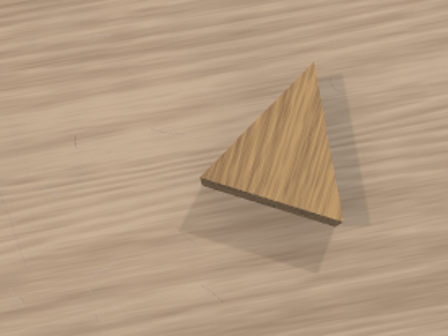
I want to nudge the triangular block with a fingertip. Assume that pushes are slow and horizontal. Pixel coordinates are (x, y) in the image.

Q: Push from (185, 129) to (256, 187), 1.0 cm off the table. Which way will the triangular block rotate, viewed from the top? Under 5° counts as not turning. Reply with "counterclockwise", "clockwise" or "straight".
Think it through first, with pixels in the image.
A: In the image, it goes mostly right.
The center of mass is at (283, 158).
The push's line passes below the center of mass.
Pushing right, below the center of mass, turns it counterclockwise.
Answer: counterclockwise
